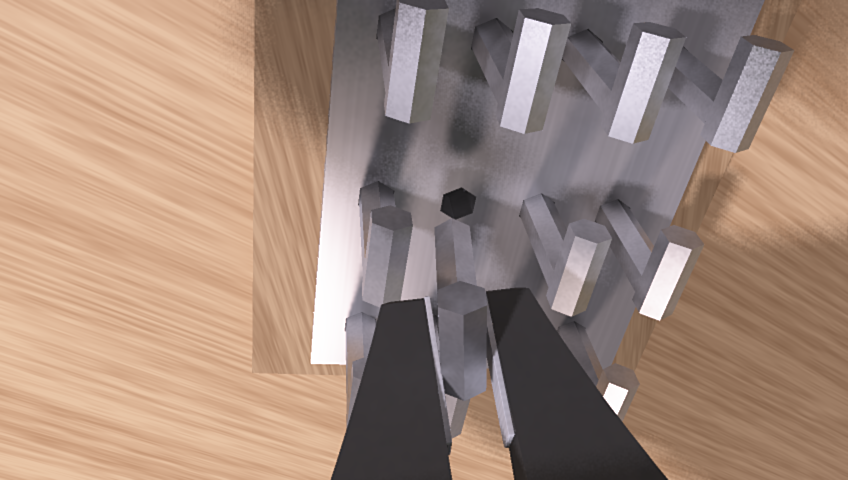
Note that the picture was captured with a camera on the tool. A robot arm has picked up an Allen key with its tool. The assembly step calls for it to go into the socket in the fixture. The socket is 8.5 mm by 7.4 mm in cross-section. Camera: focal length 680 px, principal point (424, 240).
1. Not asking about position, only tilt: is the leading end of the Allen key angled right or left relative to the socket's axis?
Right

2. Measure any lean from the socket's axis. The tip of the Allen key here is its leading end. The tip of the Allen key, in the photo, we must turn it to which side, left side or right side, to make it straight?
left

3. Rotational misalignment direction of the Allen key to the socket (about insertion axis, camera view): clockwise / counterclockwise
counterclockwise

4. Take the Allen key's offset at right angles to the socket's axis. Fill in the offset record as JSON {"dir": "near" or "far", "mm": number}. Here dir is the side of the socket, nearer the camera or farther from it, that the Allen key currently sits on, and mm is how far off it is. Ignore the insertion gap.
{"dir": "near", "mm": 3}

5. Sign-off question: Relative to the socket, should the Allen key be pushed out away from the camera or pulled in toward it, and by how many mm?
Out away from the camera, 3 mm

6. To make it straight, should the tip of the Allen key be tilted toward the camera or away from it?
The tip should be tilted 3.2° toward the camera.

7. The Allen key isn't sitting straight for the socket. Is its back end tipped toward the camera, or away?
Toward

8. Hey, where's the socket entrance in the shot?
(458, 203)

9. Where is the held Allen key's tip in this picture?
(452, 233)

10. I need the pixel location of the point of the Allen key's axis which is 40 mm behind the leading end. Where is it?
(463, 377)

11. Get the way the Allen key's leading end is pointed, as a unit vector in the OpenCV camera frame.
[-0.01, -0.55, 0.84]

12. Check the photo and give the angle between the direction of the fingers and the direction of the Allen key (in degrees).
25.2°

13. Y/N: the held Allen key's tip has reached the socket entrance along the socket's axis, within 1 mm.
No

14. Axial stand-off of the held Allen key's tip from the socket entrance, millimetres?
14 mm

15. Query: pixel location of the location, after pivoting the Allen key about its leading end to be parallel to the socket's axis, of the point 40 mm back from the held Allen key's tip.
(488, 382)

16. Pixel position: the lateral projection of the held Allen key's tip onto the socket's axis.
(468, 240)
